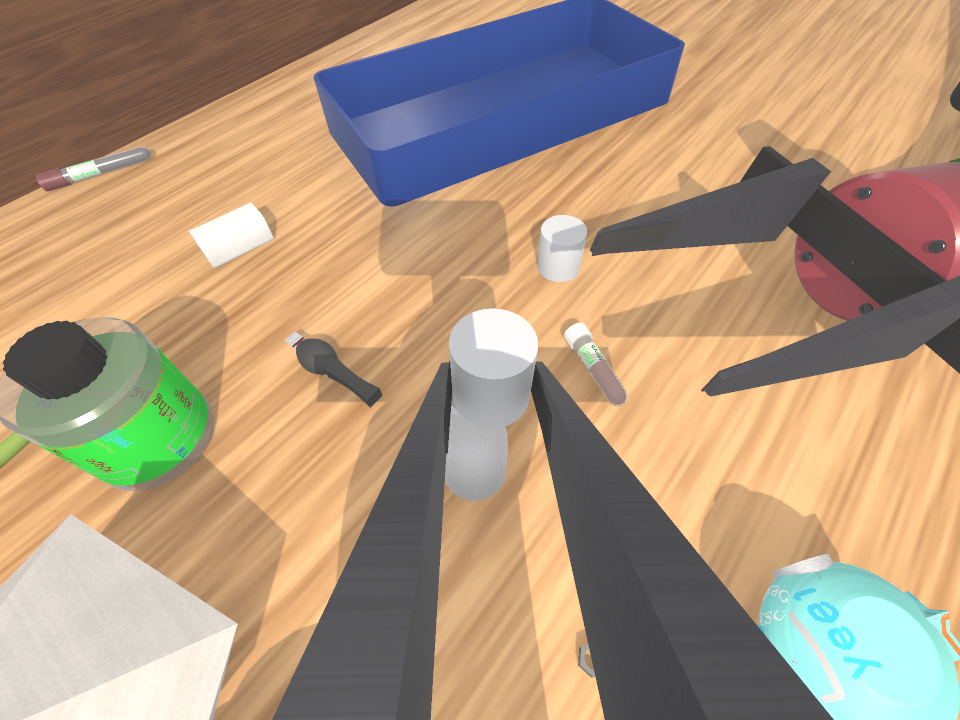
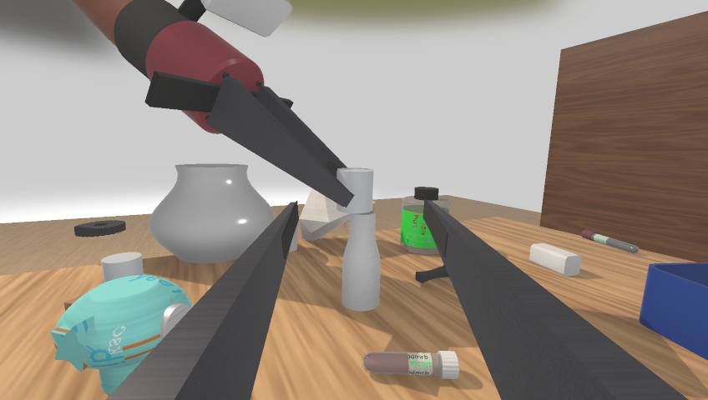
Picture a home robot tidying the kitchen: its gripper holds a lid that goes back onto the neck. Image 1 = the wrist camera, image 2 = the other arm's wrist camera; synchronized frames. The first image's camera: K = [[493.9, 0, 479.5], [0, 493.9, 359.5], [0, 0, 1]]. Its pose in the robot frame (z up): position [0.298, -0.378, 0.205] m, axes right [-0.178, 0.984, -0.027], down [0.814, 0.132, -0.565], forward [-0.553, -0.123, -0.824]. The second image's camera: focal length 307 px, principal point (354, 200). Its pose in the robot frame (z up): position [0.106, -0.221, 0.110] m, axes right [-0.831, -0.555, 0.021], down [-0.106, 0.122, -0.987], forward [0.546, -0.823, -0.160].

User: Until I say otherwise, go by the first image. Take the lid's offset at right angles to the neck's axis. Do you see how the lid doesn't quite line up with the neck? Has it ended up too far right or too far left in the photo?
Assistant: It's ended up too far right.

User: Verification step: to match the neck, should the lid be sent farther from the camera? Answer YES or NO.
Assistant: YES

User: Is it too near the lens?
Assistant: Yes

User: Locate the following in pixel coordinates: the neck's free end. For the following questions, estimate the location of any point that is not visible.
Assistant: (467, 390)

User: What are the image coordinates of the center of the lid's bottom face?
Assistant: (491, 394)

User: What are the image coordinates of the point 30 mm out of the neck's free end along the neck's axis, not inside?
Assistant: (462, 334)

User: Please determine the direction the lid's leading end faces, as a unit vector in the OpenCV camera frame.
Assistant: [-0.01, 0.58, 0.81]

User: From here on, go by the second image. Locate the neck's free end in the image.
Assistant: (362, 211)

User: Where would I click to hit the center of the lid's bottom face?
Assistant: (354, 209)

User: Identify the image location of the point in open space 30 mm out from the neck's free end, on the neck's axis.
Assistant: (363, 168)

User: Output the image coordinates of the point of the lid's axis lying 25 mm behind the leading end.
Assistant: (355, 172)

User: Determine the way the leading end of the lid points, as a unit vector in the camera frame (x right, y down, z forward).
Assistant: [-0.03, 0.98, 0.20]

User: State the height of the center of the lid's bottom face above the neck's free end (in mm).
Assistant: 2.6 mm

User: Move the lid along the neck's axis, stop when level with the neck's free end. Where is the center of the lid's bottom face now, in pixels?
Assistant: (354, 213)

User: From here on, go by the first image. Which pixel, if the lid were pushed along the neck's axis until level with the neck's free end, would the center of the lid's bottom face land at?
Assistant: (491, 398)
